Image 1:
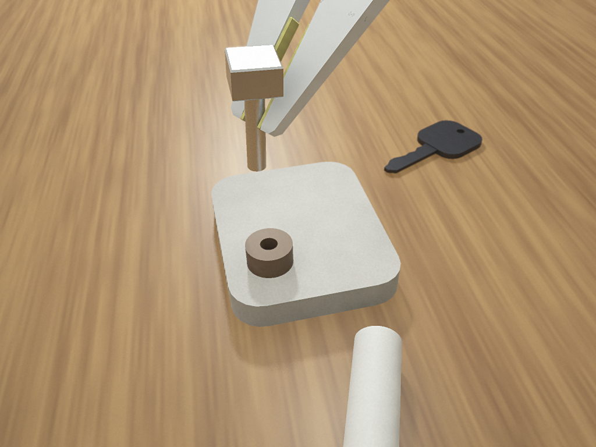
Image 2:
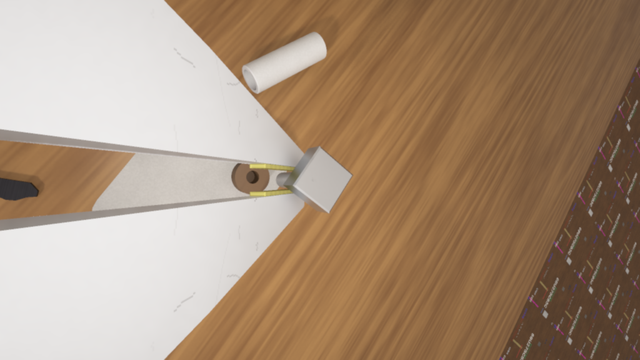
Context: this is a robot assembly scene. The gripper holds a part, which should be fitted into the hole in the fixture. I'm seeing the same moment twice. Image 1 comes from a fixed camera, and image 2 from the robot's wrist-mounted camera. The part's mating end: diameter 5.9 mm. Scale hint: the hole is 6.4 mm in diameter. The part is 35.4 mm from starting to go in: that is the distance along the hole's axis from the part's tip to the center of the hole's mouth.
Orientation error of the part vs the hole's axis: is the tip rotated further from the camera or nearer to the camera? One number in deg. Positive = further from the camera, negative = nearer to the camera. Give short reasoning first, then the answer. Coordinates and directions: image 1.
If it were straight, the part would be seen about 55° from end-on
It's seen about 54° from end-on
Its tail end leans 55 - 54 = 1° nearer to the camera, so its tip points further from the camera
=> 1
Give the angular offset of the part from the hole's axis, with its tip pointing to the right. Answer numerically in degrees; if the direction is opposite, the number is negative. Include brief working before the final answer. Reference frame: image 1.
Tip at [256, 165]
30 mm back along its center line: [253, 77]
If it were straight, that would be at [249, 76]
The difference has a component of 4.4 px to the right
At about 3.63 px/mm, that's 4.4 / 3.63 = 1.2 mm
Its tail end leans asin(1.2 / 30) = 2° that way, so its tip points to the left
=> -2
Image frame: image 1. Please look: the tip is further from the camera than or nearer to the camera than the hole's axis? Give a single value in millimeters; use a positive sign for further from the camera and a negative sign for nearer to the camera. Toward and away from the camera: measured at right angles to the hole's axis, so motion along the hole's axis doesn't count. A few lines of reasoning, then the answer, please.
Image 1: tip at [256, 165], hole at [268, 243]
Image 2: tip at [283, 180], hole at [252, 177]
Let g be the gap along the axis, d the offset away from image 1's camera, and s the offset to the right in image 1
s ≈ -1.9 mm
In image 1 it looks 24.5 mm out along the axis: 0.73 g + 0.68 d = 24.5
In image 2 it looks -0.7 mm across the axis (down is positive): 0.83 d - 0.56 s = -0.7
Solving: g = 35.5 mm, d = -2.1 mm
=> -2.1
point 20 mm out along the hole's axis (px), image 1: [265, 199]
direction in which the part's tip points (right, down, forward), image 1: [-0.02, 0.74, 0.67]
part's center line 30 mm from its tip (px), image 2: [316, 180]
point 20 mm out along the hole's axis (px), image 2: [264, 178]
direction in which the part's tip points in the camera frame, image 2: [-0.44, 0.00, 0.90]
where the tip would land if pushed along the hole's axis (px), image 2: [258, 176]
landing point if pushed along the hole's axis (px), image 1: [263, 248]
